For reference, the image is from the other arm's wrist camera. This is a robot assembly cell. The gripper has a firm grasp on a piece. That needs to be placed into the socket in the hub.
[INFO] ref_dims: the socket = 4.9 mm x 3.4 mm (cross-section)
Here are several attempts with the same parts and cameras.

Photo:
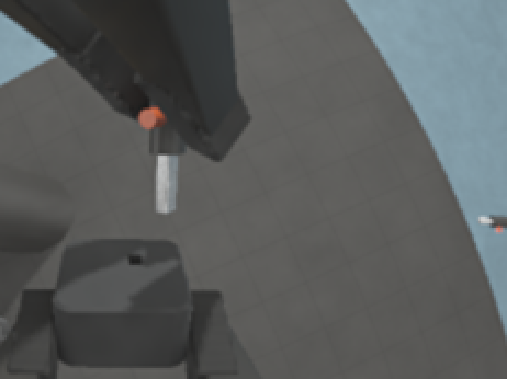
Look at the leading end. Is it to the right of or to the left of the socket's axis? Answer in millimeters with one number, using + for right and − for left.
+6.7
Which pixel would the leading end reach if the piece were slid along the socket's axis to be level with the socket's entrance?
(162, 259)

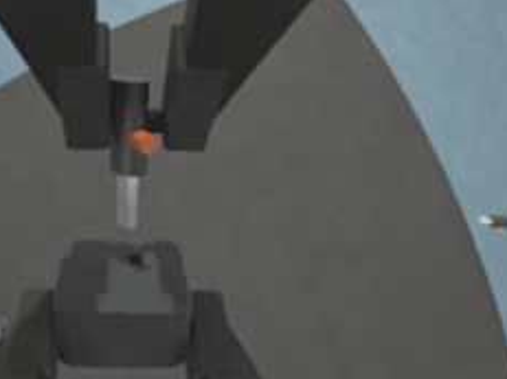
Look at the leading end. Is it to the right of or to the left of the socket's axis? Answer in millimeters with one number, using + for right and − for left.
-2.1
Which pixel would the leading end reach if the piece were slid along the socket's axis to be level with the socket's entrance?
(126, 257)

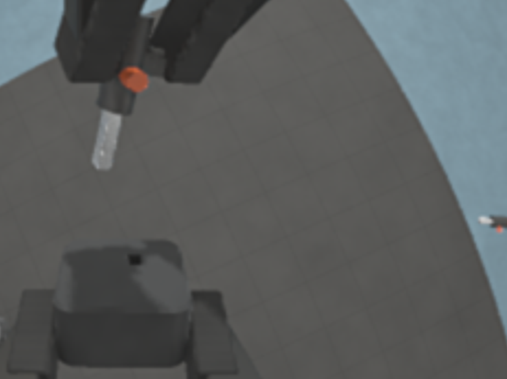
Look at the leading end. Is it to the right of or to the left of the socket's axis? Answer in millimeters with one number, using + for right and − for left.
-8.0
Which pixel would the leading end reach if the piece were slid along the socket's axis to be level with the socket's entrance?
(101, 258)

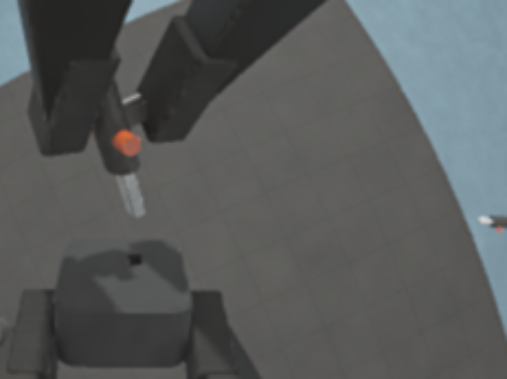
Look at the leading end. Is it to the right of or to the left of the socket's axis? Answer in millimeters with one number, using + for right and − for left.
+0.1
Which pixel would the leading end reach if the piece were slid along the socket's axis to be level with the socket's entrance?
(135, 255)

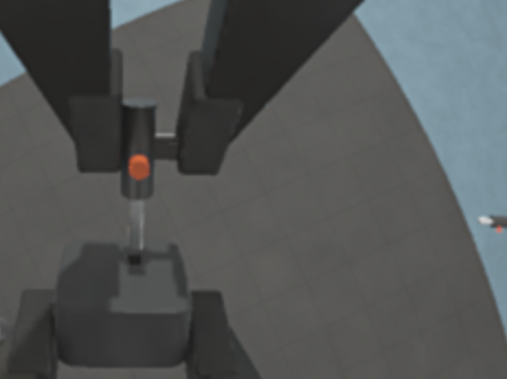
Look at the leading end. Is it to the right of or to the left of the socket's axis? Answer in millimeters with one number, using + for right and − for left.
0.0
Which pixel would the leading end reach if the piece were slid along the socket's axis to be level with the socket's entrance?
(134, 259)
